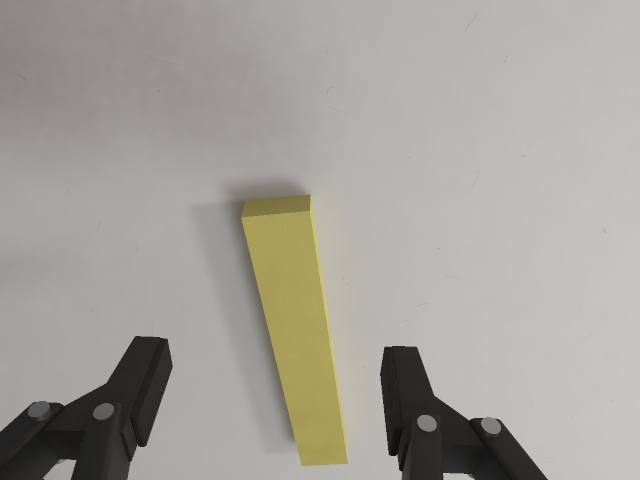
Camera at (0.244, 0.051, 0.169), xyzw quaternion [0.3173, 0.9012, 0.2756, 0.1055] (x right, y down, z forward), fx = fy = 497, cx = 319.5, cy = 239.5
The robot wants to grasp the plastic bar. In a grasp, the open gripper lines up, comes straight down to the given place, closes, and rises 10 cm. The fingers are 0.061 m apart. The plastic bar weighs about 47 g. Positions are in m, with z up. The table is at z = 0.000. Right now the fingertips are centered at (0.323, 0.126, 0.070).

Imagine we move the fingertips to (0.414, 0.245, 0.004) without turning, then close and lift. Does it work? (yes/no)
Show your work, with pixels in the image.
Open fingertips: (252, 448) and (360, 452)
Their height above the table: 0.004 m
Way in: clear.
The fingers overlap it by 0.009 m from their tips.
Width at the pads: 0.025 m
Once gripped, the pads press on it head-on.
Weight: about 47 g
Center of mass: (305, 354), 0.080 m horizontally from the middle of where it's gripped
The pads can hold that.
Answer: yes

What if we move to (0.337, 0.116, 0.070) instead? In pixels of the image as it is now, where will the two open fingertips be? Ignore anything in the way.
(111, 352) and (322, 360)
